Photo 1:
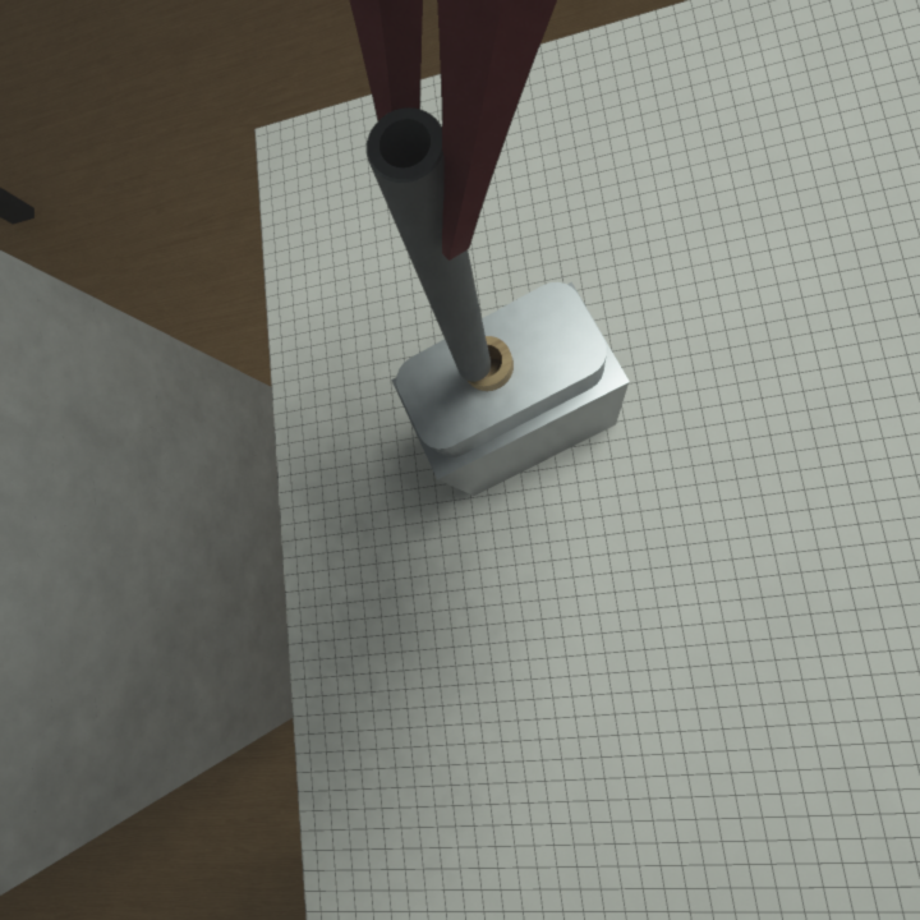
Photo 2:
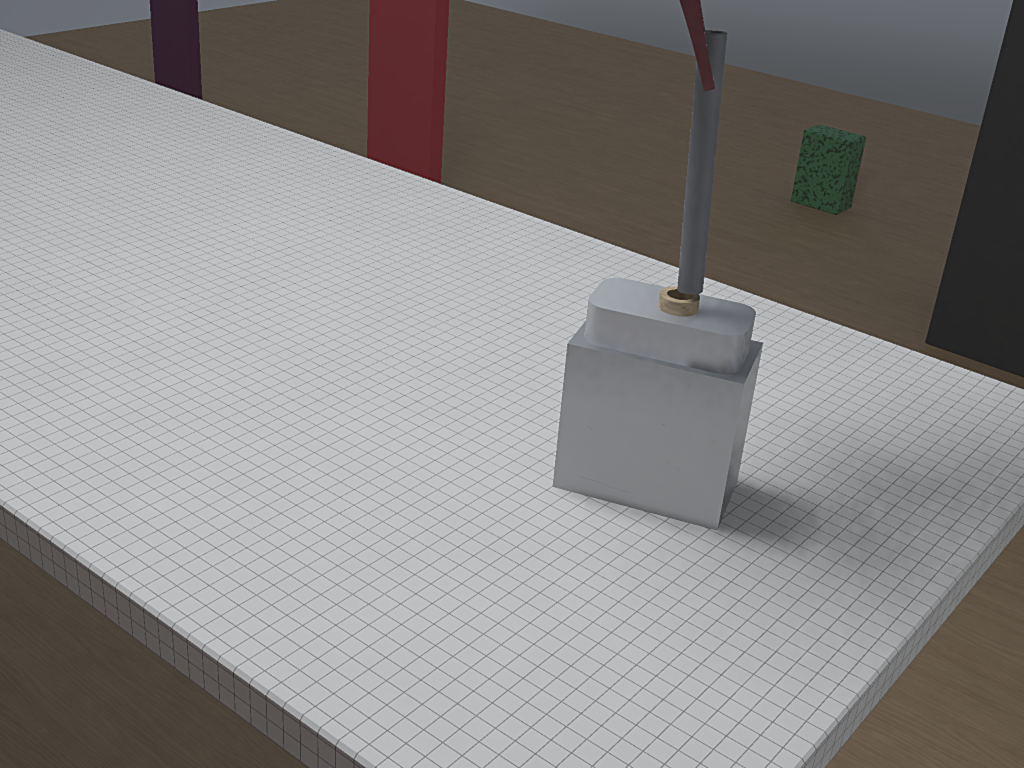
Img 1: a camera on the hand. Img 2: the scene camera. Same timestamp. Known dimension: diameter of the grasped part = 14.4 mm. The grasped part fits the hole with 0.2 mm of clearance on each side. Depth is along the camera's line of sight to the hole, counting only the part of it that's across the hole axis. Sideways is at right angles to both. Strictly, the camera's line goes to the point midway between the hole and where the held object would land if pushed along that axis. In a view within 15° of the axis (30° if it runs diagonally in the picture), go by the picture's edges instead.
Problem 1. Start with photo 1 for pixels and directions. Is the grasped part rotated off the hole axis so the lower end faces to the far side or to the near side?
Far side
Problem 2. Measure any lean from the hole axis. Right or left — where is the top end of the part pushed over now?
It is pushed over to the right.
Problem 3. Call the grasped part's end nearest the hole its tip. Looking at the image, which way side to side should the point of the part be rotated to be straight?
Right
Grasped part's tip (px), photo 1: (474, 365)
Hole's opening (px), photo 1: (485, 360)
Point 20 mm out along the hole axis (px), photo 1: (477, 344)
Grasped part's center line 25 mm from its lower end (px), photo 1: (468, 346)
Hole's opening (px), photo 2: (680, 294)
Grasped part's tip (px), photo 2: (690, 290)
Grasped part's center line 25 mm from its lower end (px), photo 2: (693, 247)
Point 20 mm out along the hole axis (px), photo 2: (684, 261)
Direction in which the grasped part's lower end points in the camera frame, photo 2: [-0.03, 0.92, 0.39]
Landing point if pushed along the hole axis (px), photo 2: (689, 296)
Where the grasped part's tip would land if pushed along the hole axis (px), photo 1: (475, 367)
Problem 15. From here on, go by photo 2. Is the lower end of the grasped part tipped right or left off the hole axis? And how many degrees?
3.3° right
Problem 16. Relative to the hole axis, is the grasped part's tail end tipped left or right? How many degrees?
3.3° left
